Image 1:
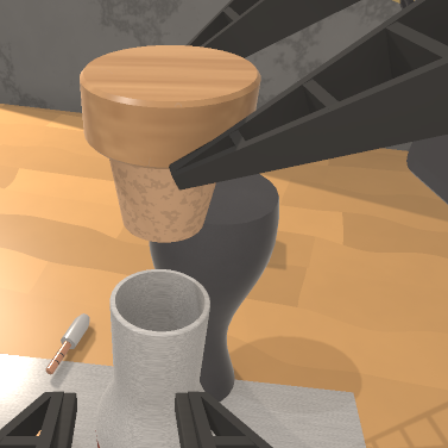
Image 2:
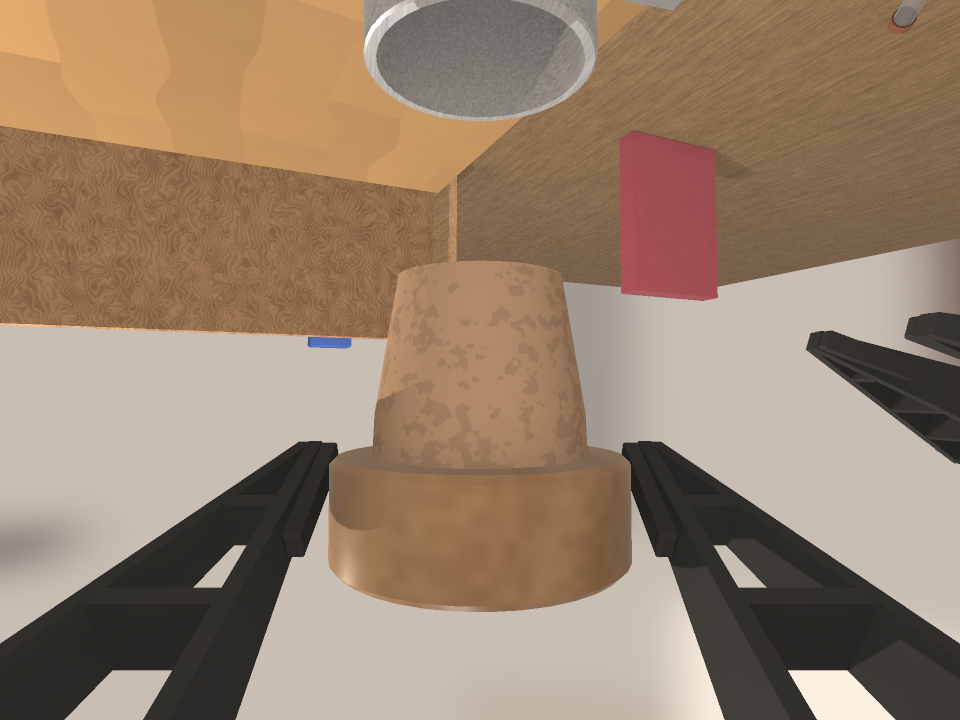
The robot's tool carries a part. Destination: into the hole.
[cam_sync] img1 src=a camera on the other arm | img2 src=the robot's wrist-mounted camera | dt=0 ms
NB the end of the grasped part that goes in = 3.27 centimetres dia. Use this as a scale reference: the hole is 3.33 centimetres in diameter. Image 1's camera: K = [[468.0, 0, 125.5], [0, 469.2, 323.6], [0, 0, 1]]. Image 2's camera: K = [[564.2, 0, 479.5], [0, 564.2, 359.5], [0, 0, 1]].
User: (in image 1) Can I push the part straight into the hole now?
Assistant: Yes. It's lined up and straight, so slide it straight in.
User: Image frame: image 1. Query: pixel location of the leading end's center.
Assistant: (163, 218)
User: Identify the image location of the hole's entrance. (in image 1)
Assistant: (159, 299)
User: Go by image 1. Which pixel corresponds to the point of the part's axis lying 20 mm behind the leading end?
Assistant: (165, 158)
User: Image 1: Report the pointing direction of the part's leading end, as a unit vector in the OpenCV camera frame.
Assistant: [0.02, 0.71, 0.70]
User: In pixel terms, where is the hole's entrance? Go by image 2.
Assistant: (480, 68)
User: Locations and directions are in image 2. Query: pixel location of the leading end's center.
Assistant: (480, 278)
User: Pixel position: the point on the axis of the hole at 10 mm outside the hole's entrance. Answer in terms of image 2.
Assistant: (480, 128)
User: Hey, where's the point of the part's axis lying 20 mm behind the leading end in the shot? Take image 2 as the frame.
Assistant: (480, 404)
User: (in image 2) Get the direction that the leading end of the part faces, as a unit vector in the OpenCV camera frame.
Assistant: [0.00, -1.00, 0.05]
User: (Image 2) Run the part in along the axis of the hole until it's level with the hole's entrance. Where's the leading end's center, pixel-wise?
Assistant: (480, 68)
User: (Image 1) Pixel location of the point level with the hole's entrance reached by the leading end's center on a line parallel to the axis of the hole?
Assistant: (159, 299)
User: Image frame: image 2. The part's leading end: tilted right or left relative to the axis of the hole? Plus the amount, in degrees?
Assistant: 0°
